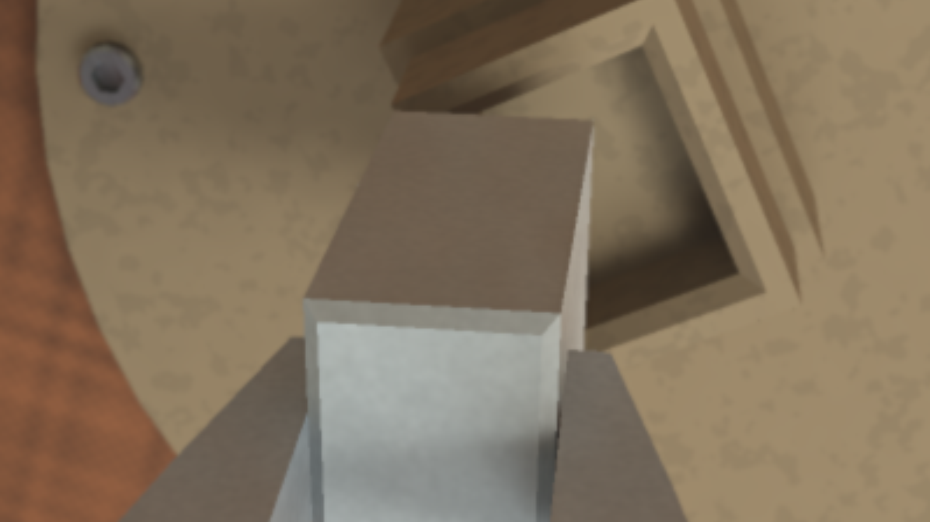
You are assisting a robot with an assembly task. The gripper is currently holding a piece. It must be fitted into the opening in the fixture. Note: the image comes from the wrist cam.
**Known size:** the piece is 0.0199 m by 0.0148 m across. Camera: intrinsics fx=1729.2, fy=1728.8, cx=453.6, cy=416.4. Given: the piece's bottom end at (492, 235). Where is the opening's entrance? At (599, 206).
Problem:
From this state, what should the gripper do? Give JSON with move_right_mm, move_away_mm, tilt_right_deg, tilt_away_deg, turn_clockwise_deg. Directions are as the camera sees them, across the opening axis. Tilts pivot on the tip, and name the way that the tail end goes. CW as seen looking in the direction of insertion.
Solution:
{"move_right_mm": 7.9, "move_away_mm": -1.3, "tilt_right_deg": 1, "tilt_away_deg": 2, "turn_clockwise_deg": -26}
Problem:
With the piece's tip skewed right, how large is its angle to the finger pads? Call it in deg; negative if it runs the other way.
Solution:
1
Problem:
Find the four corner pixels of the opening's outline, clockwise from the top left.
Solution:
(455, 129), (641, 52), (740, 282), (562, 347)
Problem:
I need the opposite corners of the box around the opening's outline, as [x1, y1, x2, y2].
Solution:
[455, 52, 740, 347]
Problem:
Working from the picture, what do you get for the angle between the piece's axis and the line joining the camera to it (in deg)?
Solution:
23°
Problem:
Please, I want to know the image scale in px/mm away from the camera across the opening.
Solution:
11.7
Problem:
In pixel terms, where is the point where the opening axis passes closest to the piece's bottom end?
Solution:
(596, 237)
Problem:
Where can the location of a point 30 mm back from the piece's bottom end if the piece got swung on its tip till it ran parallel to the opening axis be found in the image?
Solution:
(445, 433)
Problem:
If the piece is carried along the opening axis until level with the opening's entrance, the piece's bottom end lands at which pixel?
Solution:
(500, 204)
